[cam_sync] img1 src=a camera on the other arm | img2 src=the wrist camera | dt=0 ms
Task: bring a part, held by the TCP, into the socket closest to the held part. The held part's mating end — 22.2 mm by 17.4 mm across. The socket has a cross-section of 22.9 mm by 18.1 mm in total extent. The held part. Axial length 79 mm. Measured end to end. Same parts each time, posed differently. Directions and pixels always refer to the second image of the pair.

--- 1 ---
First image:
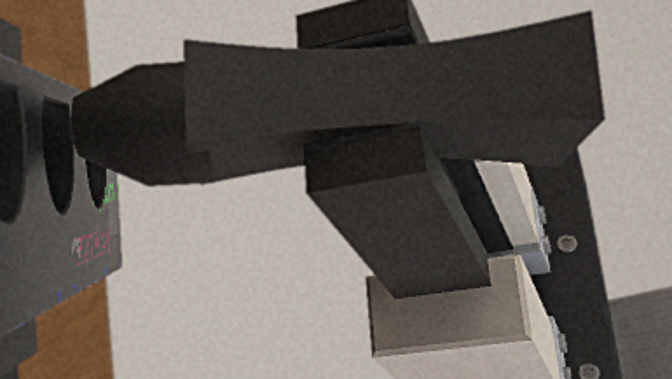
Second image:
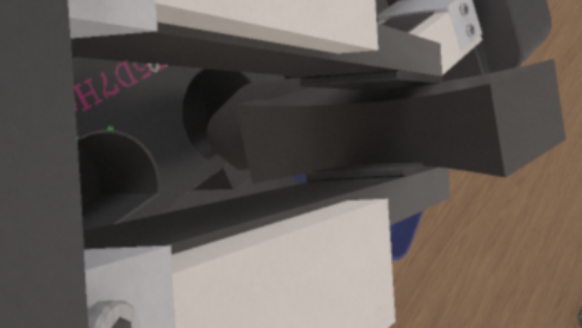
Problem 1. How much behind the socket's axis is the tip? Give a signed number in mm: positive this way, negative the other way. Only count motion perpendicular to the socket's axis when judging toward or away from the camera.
-2
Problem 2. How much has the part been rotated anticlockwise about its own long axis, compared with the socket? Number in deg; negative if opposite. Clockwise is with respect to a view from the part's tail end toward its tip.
-14

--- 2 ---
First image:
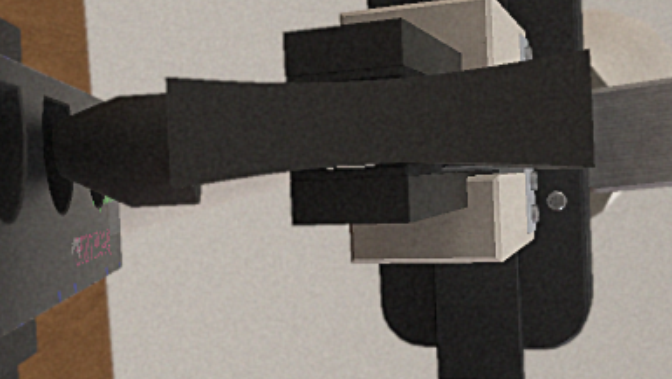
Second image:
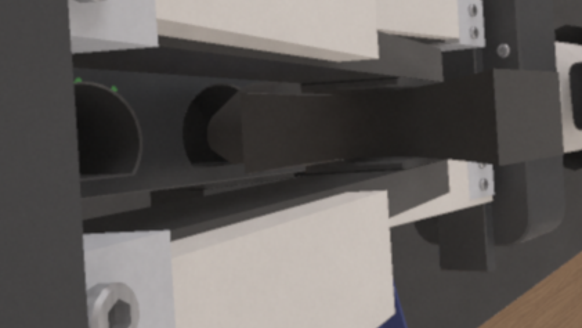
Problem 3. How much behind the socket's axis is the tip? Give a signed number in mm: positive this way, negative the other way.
0
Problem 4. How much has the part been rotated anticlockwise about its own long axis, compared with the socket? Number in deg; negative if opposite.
0
